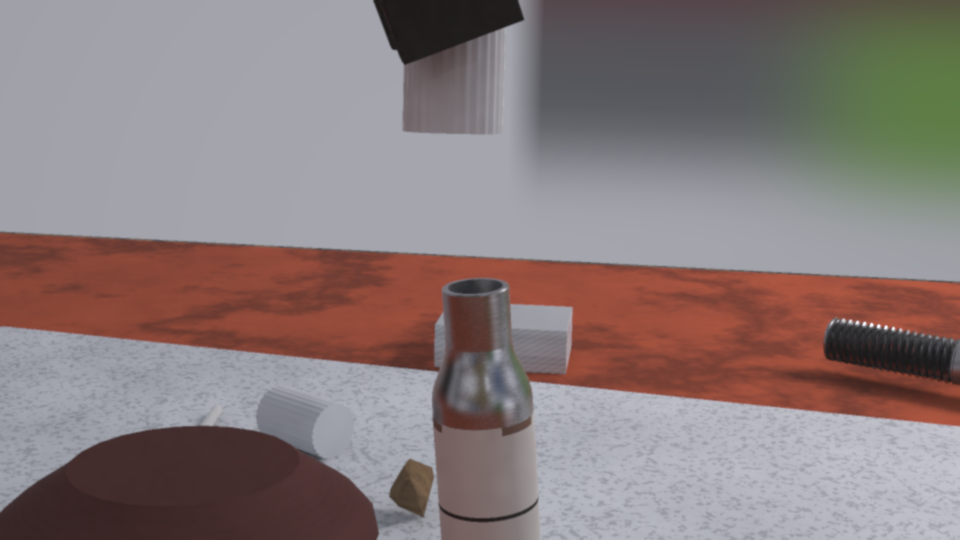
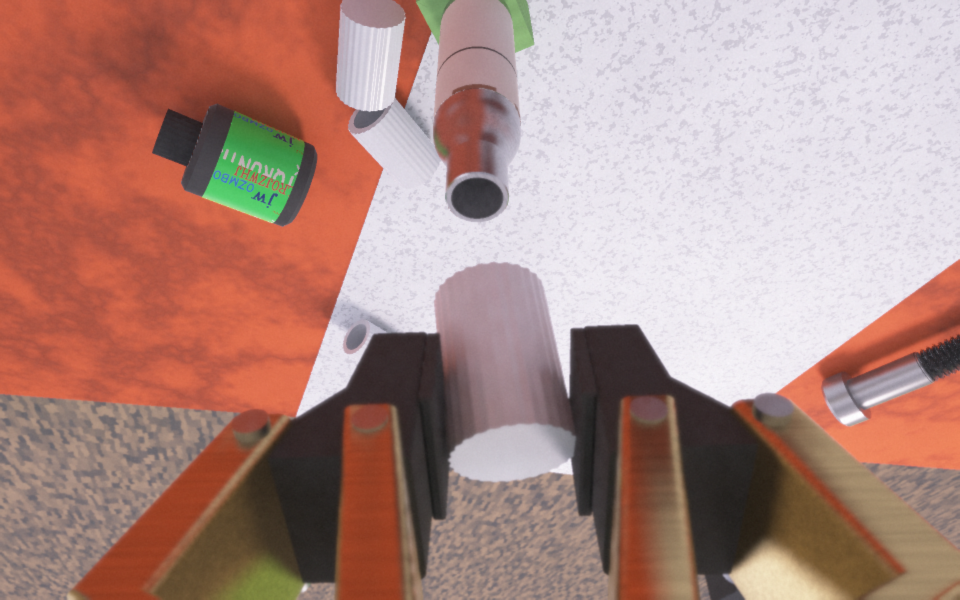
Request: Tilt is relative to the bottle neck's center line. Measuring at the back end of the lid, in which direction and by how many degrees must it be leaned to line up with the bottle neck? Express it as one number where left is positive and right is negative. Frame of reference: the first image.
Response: +4.9°
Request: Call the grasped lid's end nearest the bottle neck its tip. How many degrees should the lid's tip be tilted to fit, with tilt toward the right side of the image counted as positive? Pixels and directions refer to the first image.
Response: 4.9°
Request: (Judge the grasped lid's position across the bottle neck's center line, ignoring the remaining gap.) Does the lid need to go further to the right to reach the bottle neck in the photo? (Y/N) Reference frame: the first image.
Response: Y
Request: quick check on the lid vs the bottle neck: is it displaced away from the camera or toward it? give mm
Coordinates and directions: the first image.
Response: away from the camera, 2 mm
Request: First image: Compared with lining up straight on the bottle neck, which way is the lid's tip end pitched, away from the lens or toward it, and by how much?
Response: Toward the lens, 6.6°
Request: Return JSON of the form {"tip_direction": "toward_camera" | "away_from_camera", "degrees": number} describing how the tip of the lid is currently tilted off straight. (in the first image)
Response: {"tip_direction": "toward_camera", "degrees": 6.6}
